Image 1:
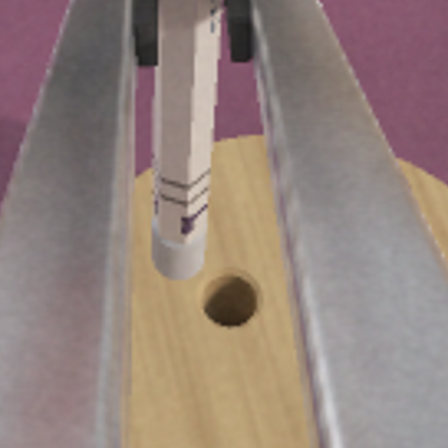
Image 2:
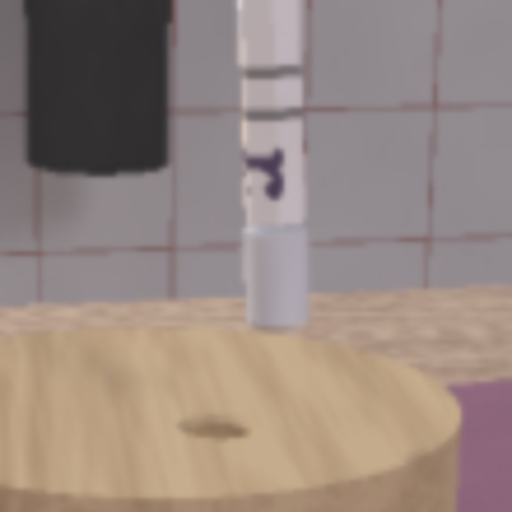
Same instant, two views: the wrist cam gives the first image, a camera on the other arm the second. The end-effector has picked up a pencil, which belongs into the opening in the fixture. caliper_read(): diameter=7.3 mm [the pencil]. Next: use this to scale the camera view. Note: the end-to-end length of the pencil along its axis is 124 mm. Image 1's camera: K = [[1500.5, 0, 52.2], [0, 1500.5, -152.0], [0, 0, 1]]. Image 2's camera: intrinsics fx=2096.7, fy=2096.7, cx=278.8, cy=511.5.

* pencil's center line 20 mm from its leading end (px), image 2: (273, 153)
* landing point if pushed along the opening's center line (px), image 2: (276, 429)

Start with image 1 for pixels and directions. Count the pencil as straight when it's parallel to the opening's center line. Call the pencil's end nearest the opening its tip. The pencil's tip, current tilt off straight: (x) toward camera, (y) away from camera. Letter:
y

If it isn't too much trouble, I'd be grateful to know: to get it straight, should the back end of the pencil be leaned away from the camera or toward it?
Away

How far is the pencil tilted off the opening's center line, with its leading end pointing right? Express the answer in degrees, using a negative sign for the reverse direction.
-3
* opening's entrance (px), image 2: (218, 426)
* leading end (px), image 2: (279, 328)
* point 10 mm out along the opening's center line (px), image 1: (227, 265)
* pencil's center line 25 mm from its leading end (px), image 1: (181, 176)
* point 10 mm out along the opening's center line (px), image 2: (219, 343)
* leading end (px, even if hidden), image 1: (177, 258)
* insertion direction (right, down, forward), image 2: [-0.02, 0.94, 0.33]
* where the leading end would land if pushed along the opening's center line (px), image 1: (181, 298)
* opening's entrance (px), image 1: (229, 298)
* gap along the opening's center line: 12.1 mm

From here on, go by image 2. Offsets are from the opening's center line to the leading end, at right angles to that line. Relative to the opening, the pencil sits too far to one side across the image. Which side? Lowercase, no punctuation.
right

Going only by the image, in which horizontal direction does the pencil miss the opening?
Rightward
